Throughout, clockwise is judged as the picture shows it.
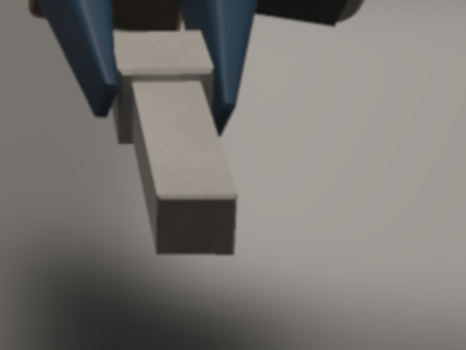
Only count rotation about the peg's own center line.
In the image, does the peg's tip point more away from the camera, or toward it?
toward

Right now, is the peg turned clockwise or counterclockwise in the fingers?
counterclockwise

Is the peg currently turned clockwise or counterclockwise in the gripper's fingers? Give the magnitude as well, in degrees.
13° counterclockwise
